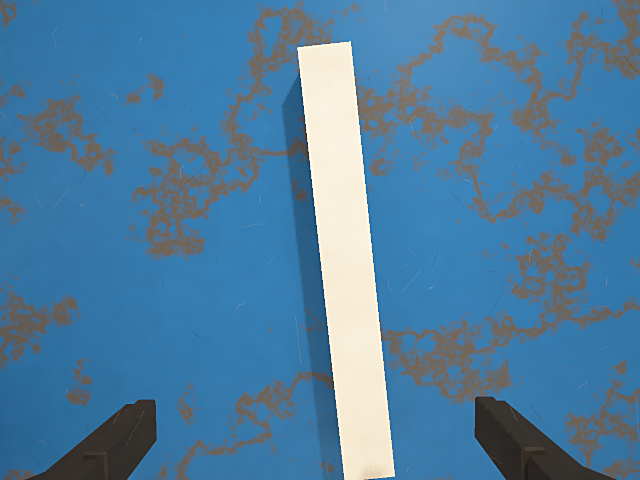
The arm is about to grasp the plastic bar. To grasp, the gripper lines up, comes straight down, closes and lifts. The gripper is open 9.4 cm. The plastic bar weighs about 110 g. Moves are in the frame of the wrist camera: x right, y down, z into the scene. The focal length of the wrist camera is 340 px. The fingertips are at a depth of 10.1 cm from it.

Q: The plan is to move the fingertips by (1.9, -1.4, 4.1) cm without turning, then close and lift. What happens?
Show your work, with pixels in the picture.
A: Open fingertips: (248, 333) and (474, 331)
Their height above the table: 4.5 cm
Way in: clear.
Between the pads: nothing. They close 2.2 cm short of it.
Answer: The fingers miss it, and close on air.

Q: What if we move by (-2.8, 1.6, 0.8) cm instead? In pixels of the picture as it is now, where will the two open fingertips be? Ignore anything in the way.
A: (80, 454) and (374, 452)

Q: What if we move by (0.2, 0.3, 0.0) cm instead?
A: (164, 431) and (482, 427)

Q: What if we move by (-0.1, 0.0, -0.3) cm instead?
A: (150, 424) and (476, 421)

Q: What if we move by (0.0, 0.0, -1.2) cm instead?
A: (135, 442) and (494, 438)

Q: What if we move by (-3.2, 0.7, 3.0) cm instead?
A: (111, 397) and (356, 395)

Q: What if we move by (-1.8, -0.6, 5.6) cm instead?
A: (175, 343) and (379, 341)
